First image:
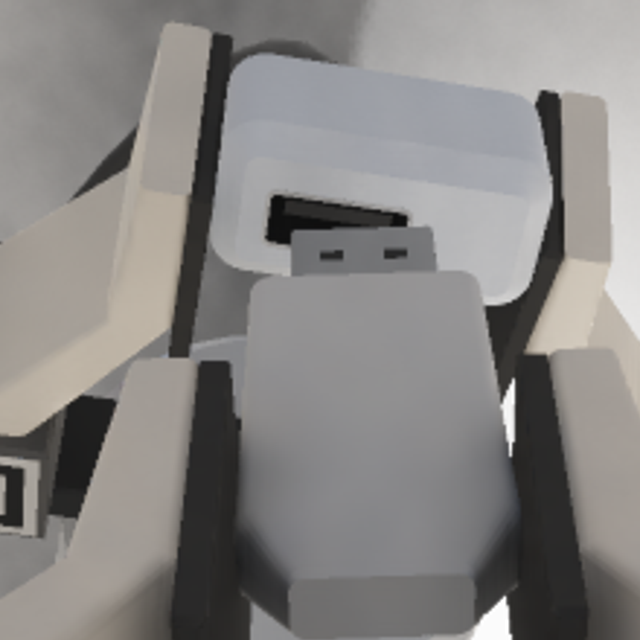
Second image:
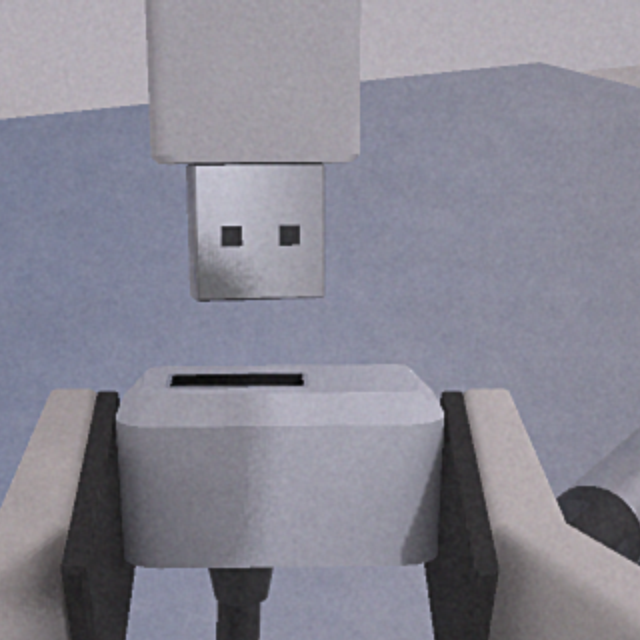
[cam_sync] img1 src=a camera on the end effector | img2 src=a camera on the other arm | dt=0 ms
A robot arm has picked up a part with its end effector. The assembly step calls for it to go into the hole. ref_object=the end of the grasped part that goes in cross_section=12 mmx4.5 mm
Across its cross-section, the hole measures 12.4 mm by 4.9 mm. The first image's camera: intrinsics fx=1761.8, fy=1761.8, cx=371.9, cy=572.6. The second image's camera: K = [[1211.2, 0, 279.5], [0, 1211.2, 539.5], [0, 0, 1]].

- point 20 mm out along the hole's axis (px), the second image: [233, 156]
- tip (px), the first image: [362, 251]
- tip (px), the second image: [257, 298]
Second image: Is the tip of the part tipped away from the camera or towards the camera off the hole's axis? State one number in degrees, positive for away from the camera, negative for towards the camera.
-6
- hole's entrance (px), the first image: [336, 227]
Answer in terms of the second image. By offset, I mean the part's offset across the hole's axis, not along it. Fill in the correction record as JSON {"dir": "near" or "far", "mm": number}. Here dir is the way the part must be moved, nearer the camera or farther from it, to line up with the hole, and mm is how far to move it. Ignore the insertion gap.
{"dir": "near", "mm": 2.1}
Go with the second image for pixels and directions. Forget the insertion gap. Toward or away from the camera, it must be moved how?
Toward the camera
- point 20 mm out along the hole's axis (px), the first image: [335, 350]
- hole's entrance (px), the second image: [237, 380]
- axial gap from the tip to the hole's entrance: 7.2 mm
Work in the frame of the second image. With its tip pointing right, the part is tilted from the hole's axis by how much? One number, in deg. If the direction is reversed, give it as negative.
0
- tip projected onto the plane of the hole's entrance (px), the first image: [361, 210]
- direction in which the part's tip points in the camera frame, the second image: [0.01, 0.96, 0.27]
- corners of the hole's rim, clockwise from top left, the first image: [271, 193], [409, 214], [399, 261], [264, 241]
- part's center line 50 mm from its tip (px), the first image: [380, 582]
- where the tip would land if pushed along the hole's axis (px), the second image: [258, 374]
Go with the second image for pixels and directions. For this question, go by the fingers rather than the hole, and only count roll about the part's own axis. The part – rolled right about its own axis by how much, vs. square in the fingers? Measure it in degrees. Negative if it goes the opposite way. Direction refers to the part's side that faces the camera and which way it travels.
0
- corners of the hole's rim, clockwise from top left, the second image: [172, 374], [302, 373], [304, 386], [169, 387]
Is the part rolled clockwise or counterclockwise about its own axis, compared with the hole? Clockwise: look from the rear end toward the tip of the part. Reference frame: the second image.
counterclockwise
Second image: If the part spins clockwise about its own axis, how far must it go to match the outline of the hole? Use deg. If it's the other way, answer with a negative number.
11
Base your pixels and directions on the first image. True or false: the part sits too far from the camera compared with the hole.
False
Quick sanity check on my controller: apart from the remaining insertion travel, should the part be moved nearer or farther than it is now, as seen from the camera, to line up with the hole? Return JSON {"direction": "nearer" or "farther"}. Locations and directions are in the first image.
{"direction": "farther"}
